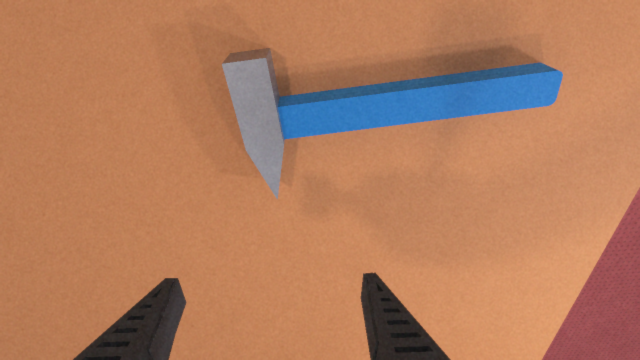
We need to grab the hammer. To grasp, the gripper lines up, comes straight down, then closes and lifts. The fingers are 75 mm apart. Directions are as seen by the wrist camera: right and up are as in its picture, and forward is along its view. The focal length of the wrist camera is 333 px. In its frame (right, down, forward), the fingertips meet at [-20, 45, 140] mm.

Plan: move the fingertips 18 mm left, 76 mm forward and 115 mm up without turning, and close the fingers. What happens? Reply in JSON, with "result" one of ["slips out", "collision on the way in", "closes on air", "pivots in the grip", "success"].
{"result": "success"}

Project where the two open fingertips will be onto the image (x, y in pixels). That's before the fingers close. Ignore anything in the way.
[203, 73] and [319, 72]

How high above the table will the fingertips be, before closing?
15 mm

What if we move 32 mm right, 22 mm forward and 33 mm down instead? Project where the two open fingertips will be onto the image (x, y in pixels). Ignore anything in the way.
[268, 343] and [422, 338]

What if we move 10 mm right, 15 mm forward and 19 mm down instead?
[217, 321] and [378, 316]

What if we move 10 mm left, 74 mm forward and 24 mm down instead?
[215, 288] and [332, 285]

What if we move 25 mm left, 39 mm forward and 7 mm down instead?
[166, 278] and [306, 275]

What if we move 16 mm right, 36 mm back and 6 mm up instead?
[187, 308] and [427, 302]

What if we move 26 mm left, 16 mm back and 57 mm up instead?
[93, 150] and [296, 147]

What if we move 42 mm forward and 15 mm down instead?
[214, 292] and [352, 288]

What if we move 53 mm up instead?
[182, 164] and [361, 161]
